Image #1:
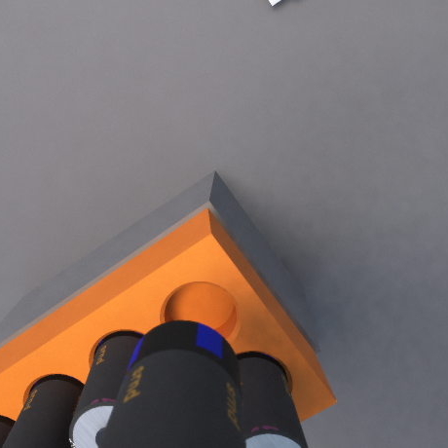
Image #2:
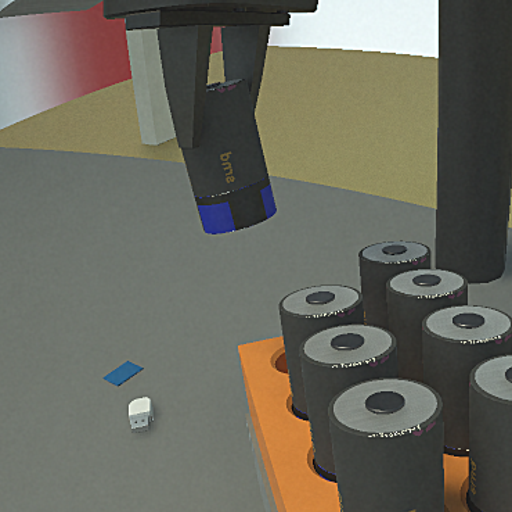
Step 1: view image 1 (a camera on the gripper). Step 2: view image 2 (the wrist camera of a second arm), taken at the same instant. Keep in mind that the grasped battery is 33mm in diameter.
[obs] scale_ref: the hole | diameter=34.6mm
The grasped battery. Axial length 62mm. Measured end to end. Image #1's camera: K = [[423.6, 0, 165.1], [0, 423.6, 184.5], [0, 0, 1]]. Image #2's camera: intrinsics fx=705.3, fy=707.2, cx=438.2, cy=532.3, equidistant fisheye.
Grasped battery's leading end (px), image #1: (184, 370)
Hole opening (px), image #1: (200, 318)
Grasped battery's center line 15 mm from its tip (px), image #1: (180, 402)
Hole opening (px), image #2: (310, 355)
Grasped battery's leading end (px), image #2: (240, 220)
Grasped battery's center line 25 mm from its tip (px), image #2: (226, 167)
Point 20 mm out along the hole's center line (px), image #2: (305, 317)
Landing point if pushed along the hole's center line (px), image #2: (260, 358)
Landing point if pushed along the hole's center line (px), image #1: (187, 272)
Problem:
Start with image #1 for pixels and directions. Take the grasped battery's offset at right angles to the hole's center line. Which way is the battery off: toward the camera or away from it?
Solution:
Toward the camera, 23.6 mm.
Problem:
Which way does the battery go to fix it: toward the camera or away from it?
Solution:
Away from the camera, 23.6 mm.
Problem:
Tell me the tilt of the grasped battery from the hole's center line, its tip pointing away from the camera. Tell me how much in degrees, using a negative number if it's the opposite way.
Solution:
+6
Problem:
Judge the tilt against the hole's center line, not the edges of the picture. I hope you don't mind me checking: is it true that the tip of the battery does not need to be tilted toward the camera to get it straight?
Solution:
No
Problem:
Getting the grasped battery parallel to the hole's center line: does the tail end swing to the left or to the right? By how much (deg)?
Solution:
Right, 4°
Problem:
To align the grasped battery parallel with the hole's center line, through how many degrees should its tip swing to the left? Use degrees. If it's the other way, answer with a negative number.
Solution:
+4
